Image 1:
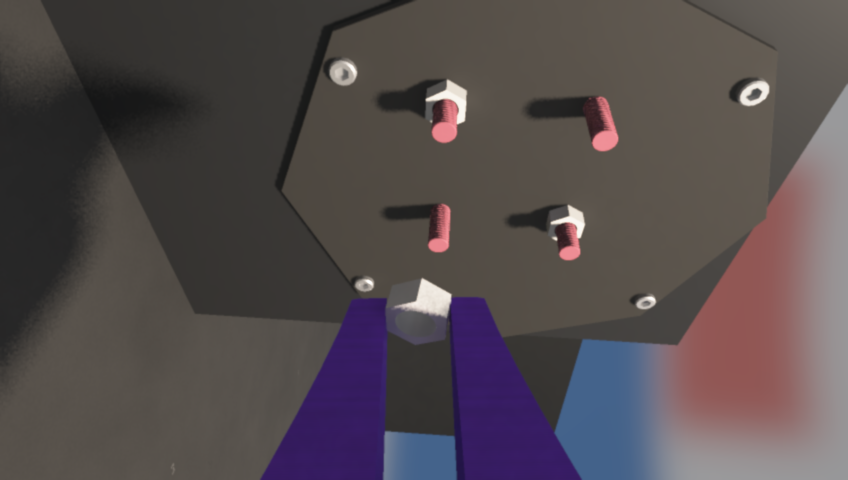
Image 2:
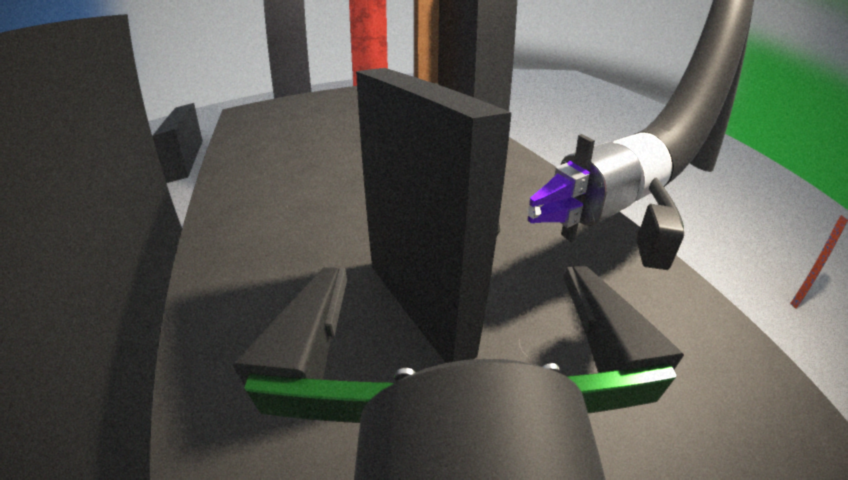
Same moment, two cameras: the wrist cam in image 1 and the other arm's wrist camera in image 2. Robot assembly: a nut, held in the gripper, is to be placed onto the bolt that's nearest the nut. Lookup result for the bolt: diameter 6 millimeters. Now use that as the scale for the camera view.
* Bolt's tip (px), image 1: (443, 132)
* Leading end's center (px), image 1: (421, 299)
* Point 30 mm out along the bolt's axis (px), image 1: (437, 223)
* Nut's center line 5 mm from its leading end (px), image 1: (415, 323)
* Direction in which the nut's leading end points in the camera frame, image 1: [0.18, -0.68, 0.71]
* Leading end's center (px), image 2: (531, 211)
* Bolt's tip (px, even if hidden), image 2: (478, 226)
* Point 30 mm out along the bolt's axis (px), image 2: (510, 215)
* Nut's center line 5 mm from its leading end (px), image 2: (535, 210)
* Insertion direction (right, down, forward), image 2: [-0.86, 0.30, -0.42]
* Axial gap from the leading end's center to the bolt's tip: 50.4 mm
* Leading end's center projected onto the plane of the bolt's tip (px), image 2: (480, 230)
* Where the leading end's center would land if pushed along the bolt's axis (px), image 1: (437, 122)

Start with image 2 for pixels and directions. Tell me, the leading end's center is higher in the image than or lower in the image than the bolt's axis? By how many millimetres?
3.0 mm lower

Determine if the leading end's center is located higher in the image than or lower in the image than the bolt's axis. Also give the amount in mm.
3.0 mm lower

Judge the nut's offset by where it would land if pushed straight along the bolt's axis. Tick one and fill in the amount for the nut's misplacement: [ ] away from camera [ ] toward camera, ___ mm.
Toward camera, 0.8 mm

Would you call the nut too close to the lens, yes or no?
Yes

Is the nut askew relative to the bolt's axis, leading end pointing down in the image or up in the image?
Up

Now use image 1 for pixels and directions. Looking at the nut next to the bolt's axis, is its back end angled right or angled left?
Left

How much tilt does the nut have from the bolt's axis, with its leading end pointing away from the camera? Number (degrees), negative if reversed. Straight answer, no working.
3
